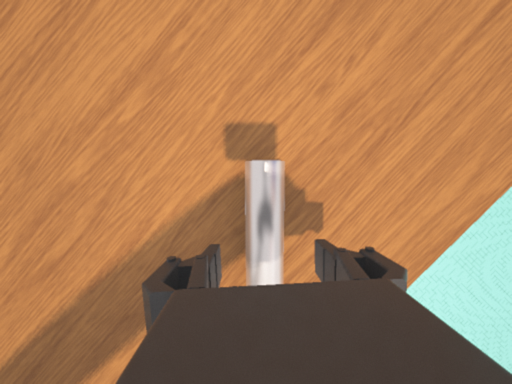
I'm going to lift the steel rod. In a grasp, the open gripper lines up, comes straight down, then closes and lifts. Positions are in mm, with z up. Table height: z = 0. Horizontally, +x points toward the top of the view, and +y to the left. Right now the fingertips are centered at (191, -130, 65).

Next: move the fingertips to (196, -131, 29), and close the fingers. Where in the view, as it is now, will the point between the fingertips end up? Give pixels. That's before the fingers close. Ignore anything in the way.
(266, 234)

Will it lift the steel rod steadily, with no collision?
No
